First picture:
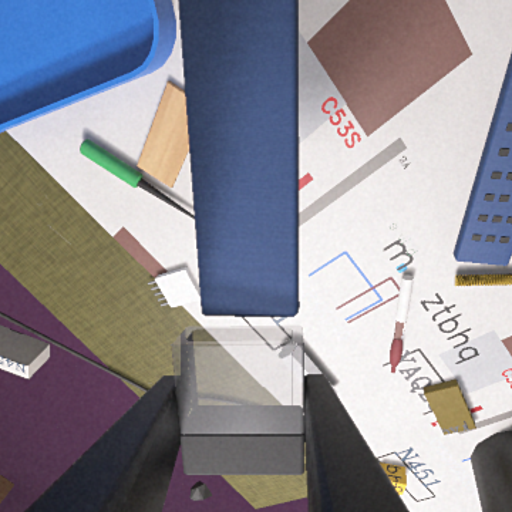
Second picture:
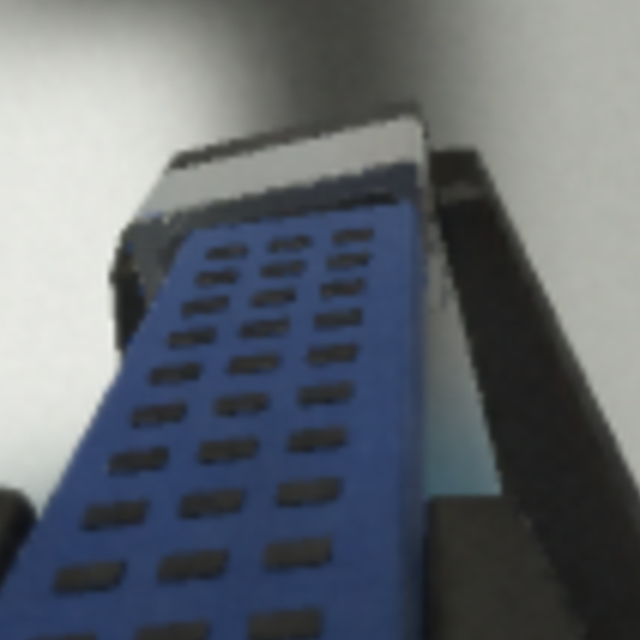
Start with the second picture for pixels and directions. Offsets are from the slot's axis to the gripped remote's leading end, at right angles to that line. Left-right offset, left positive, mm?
-2.3 mm
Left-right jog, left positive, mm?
2.3 mm
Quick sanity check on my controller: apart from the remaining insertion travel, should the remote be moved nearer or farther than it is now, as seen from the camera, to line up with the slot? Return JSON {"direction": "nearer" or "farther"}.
{"direction": "farther"}
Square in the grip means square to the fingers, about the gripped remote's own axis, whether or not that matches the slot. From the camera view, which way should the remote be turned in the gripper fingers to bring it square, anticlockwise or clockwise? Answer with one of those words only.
clockwise
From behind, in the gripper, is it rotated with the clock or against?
against
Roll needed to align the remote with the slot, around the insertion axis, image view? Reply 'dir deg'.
ccw 5
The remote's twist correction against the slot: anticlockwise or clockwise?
The twist correction is anticlockwise.
